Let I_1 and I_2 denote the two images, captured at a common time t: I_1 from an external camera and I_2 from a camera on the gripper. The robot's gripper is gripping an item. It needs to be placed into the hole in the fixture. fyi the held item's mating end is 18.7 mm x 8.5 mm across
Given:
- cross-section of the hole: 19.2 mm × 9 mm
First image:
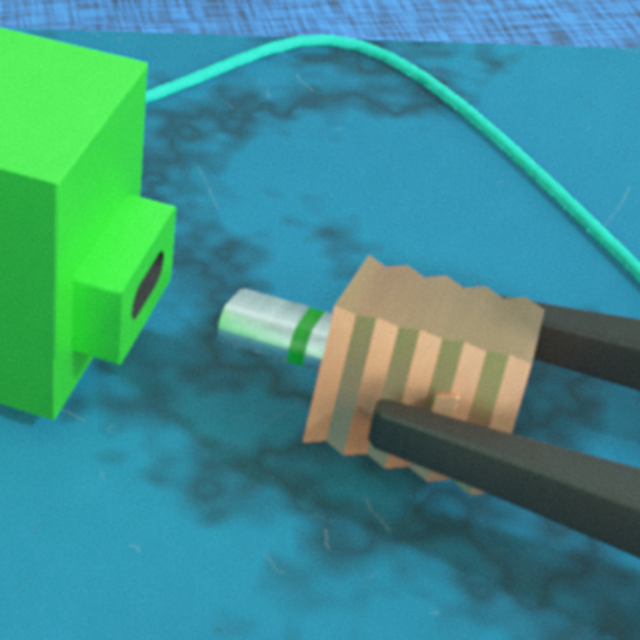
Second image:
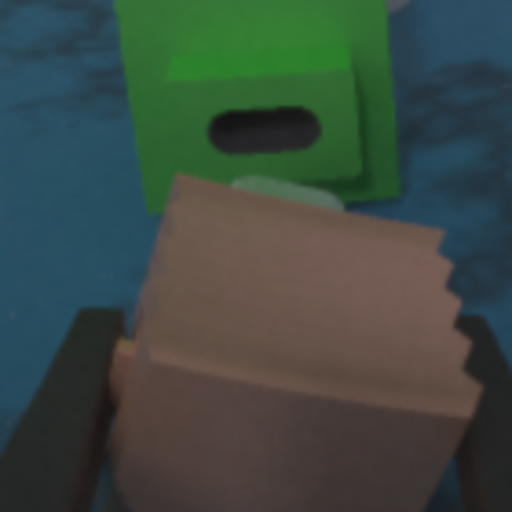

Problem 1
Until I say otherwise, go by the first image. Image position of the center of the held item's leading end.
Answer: [229, 314]
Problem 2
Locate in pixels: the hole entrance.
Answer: [148, 284]
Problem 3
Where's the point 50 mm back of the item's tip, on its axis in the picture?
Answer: [467, 382]
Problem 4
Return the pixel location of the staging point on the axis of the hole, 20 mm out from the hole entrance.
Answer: [238, 310]
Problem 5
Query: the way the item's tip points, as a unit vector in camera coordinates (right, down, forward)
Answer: [-0.92, -0.26, 0.31]
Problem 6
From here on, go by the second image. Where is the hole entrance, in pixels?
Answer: [264, 131]
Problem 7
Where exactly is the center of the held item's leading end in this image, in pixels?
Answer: [284, 204]
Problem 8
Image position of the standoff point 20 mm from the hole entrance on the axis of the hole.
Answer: [260, 190]
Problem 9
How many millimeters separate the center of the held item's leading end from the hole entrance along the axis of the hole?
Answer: 17.5 mm
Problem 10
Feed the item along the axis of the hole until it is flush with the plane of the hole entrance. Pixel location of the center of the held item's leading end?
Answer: [285, 151]
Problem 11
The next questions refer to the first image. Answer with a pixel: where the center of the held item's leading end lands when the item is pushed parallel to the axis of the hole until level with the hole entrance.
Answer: [152, 291]
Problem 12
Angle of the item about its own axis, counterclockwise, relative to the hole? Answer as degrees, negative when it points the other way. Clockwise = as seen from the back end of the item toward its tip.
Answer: -20
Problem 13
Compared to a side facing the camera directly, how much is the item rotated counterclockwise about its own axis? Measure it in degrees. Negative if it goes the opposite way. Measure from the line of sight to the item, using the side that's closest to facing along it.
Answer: 21
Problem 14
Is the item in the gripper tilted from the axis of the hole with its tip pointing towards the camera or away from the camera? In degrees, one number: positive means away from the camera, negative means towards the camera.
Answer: 0
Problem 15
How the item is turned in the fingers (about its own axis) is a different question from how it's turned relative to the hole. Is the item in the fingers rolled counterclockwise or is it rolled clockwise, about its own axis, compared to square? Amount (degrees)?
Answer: clockwise, 14°
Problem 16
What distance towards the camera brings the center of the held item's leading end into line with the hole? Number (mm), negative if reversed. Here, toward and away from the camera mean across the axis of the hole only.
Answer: 5.3
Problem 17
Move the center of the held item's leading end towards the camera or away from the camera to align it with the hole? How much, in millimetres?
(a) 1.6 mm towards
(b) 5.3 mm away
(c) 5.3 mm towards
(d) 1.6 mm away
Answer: c
